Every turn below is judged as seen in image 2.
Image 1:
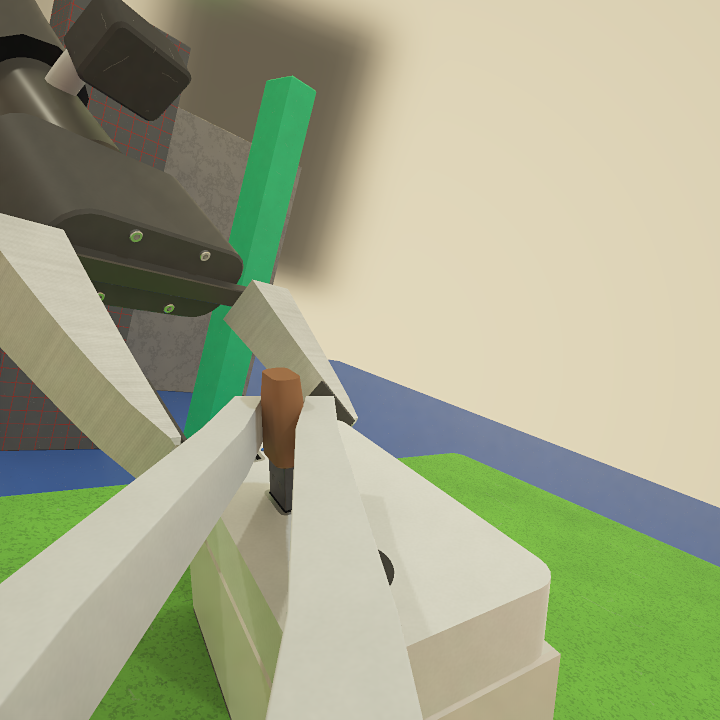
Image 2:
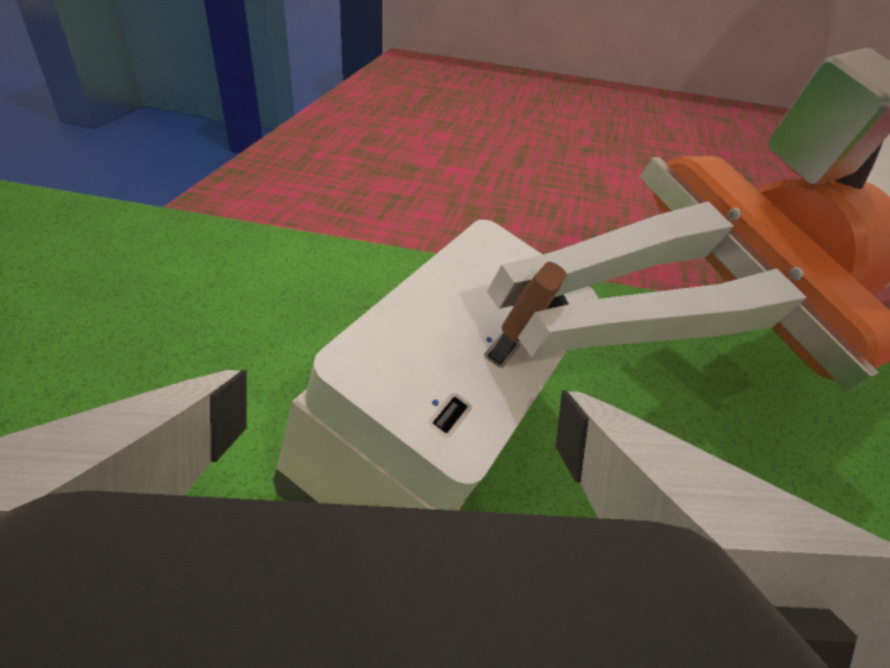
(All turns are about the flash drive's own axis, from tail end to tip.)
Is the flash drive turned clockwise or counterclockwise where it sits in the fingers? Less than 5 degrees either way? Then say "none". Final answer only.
counterclockwise
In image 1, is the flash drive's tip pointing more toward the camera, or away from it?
away
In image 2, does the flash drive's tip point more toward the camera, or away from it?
away
